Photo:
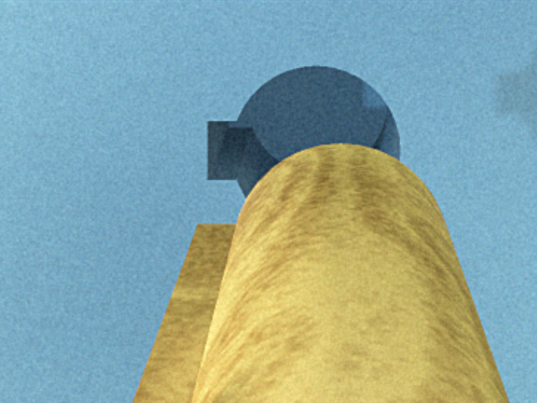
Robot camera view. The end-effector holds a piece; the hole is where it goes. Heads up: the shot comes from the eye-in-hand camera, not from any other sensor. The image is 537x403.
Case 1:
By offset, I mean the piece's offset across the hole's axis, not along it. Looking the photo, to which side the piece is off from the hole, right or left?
Right
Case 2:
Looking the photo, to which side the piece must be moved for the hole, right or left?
Left
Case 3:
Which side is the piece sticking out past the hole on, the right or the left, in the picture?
right
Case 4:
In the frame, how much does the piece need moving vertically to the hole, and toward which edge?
2.0 mm, toward the bottom edge
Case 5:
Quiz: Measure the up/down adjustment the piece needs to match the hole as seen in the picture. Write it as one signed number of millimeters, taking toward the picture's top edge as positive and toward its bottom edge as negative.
-2.0 mm
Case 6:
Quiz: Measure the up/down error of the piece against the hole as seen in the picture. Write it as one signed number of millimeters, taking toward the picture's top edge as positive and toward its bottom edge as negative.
+2.0 mm
